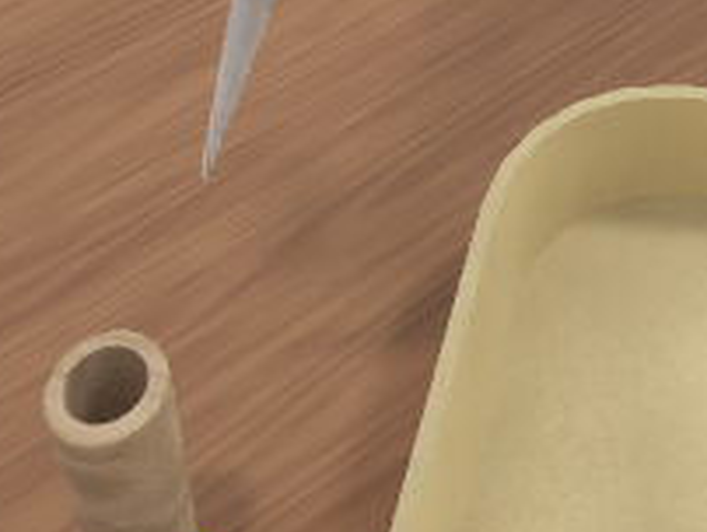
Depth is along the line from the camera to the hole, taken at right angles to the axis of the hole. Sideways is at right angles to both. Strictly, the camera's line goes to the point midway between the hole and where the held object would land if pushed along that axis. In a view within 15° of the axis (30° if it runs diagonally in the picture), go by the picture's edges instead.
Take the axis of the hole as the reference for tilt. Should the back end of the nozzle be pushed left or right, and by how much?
Left, 11°

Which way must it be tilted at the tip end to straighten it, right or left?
right

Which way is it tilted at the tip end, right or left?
left

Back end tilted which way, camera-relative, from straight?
Toward the camera.

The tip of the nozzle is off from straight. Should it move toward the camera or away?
toward

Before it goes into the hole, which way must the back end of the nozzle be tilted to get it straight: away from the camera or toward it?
The back end must be tilted 12° away from the camera.

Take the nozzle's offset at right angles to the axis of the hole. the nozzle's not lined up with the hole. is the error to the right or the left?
to the right

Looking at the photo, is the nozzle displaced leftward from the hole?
No

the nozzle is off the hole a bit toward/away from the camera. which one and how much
away, 19.4 mm

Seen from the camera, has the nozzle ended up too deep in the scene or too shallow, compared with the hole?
Too deep
